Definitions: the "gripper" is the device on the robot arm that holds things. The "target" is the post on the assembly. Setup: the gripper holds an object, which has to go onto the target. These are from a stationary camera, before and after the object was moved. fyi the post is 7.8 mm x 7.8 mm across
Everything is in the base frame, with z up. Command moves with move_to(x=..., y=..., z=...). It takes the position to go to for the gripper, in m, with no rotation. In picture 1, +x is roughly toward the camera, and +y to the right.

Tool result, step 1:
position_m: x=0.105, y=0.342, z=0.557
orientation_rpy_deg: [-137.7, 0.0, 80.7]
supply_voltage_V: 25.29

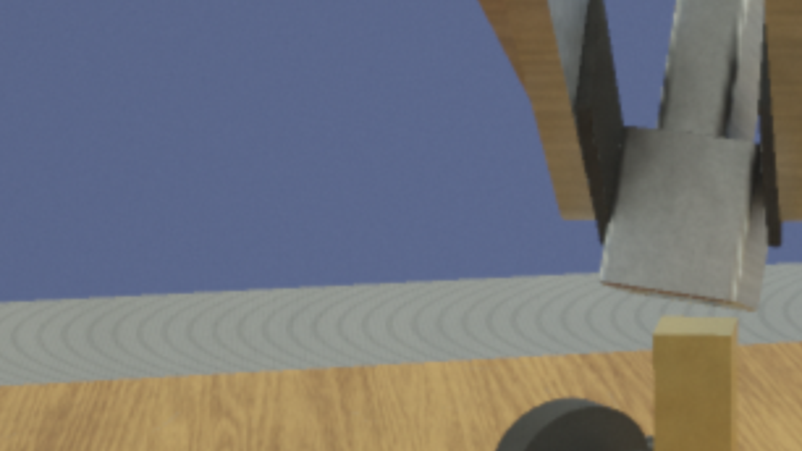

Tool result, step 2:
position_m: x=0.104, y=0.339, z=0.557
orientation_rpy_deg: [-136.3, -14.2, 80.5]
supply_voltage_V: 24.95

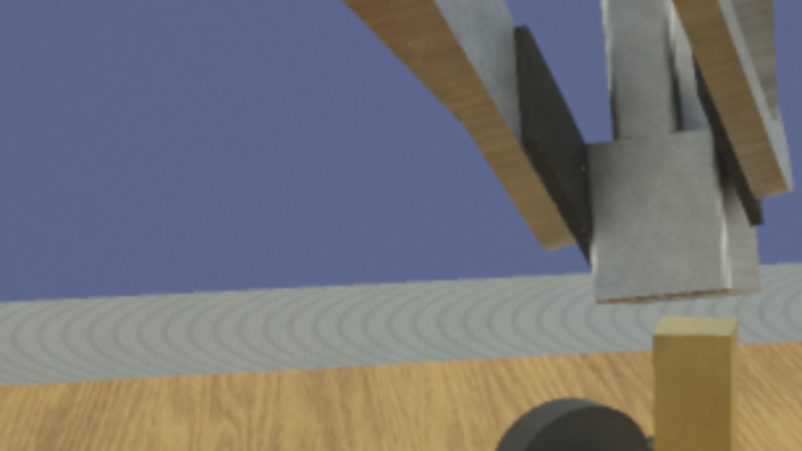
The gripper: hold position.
move_to(x=0.104, y=0.339, z=0.557)

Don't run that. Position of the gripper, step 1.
x=0.105, y=0.342, z=0.557
